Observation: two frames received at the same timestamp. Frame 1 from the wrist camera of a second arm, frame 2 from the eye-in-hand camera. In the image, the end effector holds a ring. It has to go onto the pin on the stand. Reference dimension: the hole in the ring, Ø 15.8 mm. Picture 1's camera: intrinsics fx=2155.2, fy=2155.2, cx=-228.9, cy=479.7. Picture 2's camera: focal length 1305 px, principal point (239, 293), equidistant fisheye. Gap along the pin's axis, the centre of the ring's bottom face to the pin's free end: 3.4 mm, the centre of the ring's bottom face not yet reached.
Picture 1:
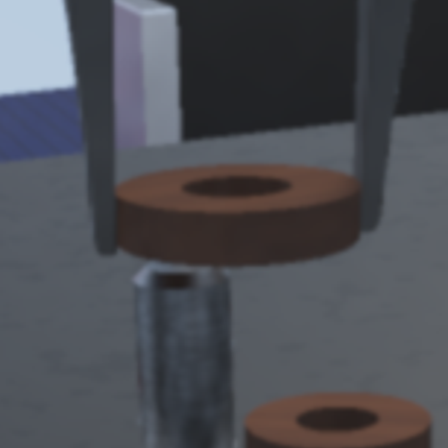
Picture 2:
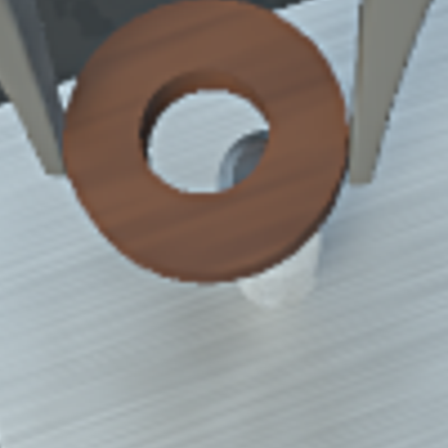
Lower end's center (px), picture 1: (236, 239)
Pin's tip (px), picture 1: (181, 264)
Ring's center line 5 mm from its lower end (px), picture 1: (236, 206)
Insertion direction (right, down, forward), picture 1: [0.10, 0.94, 0.33]
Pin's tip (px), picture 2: (271, 175)
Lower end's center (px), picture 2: (210, 149)
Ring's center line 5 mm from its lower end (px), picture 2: (206, 137)
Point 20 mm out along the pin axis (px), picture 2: (268, 126)
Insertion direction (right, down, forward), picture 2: [0.04, 0.19, 0.98]
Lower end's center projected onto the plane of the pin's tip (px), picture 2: (211, 157)
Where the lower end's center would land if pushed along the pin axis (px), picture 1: (236, 262)

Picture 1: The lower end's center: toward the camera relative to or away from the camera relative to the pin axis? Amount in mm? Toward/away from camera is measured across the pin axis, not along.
1.0 mm toward

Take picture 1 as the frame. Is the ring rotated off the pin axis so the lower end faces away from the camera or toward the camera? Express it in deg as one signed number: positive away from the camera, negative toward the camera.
-1

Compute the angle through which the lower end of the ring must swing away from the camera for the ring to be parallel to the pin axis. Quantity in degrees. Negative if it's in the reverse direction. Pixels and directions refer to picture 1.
1

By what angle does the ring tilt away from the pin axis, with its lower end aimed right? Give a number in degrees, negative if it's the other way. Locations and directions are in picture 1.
-2

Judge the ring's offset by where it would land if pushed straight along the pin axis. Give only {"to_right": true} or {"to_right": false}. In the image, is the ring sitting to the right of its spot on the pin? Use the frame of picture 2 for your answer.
{"to_right": false}

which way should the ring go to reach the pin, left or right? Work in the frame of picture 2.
right
